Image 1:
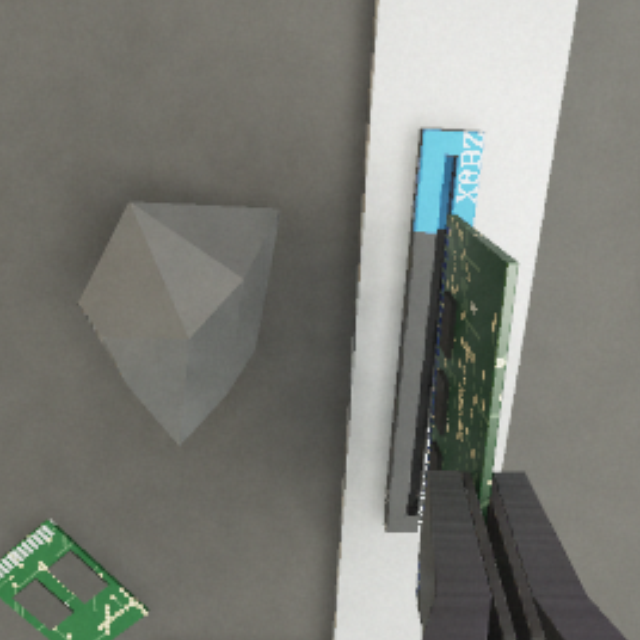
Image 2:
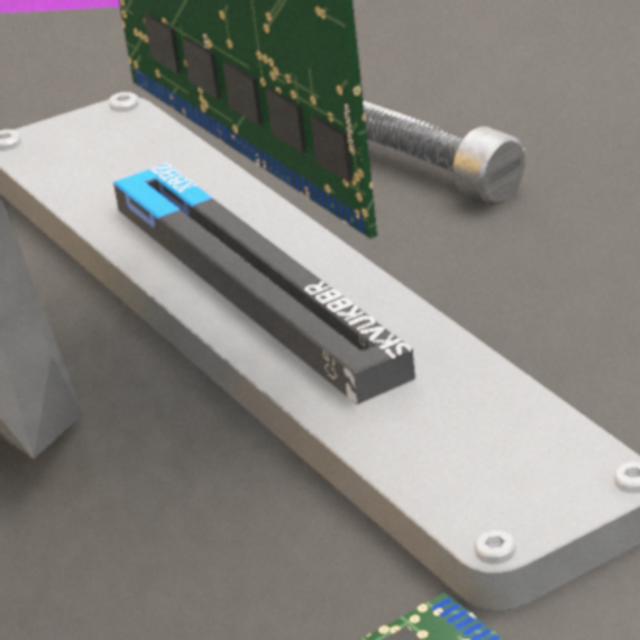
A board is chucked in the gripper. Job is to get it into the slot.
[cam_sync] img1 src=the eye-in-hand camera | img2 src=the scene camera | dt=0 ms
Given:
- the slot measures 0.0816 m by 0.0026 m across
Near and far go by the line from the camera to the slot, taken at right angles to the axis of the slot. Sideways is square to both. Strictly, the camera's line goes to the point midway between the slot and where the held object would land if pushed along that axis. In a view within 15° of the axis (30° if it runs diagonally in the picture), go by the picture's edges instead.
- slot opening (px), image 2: [252, 257]
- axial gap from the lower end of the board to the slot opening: 25.8 mm
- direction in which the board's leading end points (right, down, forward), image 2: [0.01, 0.83, 0.56]
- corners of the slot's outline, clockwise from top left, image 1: [445, 161], [457, 162], [417, 512], [407, 512]
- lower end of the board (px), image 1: [433, 425]
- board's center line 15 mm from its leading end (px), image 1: [444, 452]
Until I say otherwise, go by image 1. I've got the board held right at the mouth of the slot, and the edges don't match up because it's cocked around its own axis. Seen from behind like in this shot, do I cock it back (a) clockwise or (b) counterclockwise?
a
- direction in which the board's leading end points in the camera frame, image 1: [-0.01, -0.46, 0.89]
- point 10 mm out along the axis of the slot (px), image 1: [435, 366]
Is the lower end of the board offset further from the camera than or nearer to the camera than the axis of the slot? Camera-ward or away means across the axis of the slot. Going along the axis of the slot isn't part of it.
further
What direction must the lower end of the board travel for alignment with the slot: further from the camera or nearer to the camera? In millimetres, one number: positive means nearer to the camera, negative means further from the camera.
5.9
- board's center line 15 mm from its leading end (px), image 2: [236, 79]
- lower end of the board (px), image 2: [246, 154]
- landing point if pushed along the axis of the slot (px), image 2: [264, 276]
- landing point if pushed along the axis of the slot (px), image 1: [418, 386]
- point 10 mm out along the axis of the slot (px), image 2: [245, 212]
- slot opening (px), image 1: [429, 354]
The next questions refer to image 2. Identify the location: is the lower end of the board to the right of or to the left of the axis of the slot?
right
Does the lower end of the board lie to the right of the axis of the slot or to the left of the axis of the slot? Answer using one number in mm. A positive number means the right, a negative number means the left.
1.7
